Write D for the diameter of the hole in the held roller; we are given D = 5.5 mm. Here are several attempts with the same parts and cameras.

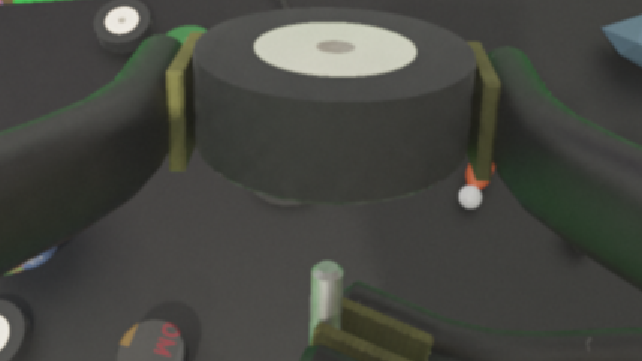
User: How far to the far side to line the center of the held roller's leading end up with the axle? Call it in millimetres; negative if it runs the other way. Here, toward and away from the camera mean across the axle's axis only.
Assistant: 0

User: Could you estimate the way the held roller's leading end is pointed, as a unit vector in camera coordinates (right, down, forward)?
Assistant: [-0.04, 0.95, 0.30]

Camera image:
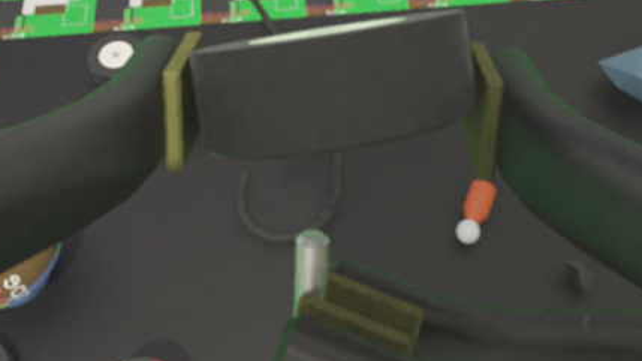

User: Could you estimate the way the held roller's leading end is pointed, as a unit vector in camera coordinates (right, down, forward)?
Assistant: [0.15, 0.99, 0.03]

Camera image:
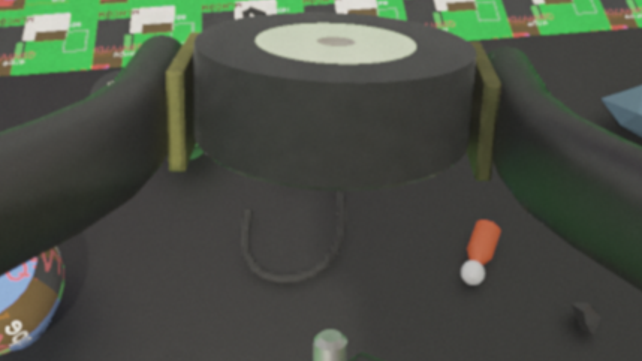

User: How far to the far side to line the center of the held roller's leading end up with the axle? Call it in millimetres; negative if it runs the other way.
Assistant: -4

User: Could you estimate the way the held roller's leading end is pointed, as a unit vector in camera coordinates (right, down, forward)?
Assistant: [-0.05, 0.98, 0.22]

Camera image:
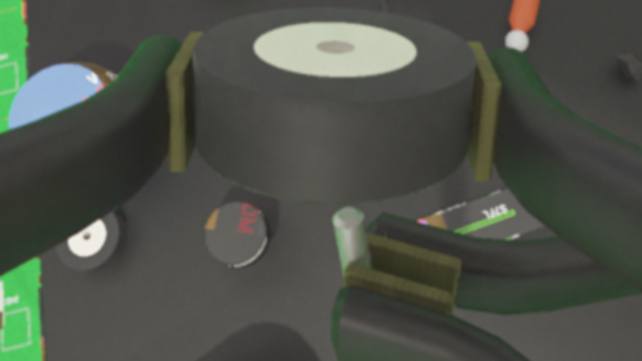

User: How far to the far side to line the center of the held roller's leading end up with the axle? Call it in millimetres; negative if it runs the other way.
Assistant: 2

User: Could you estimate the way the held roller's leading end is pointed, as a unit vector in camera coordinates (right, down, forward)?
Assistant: [-0.04, 0.95, 0.30]

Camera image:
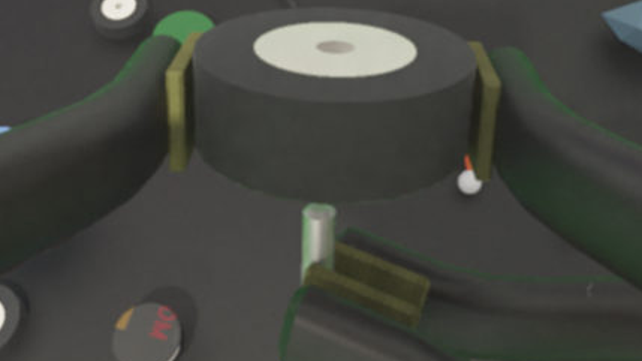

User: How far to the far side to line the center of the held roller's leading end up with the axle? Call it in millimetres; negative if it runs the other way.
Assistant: -1

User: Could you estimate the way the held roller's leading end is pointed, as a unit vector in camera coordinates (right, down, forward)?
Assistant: [-0.04, 0.95, 0.30]
